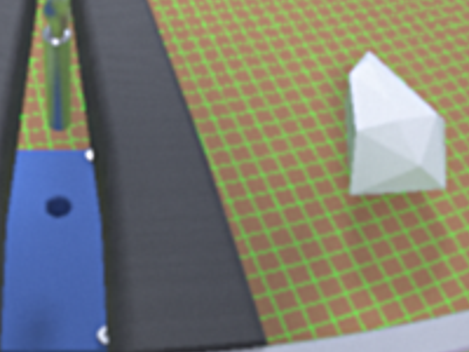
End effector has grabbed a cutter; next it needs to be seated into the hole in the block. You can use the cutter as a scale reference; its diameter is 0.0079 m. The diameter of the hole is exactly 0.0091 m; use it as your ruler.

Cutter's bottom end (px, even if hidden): (59,122)
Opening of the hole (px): (58,206)
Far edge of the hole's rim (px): (58,196)
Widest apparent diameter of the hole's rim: 26 px
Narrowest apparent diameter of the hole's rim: 20 px
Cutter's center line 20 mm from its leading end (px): (57,81)
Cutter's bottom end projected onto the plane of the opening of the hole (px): (58,205)
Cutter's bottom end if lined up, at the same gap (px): (59,124)
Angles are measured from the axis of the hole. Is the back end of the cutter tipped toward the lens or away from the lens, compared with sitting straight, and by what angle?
Toward the lens, 5.8°
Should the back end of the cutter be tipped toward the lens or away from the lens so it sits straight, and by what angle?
Away from the lens, 5.8°
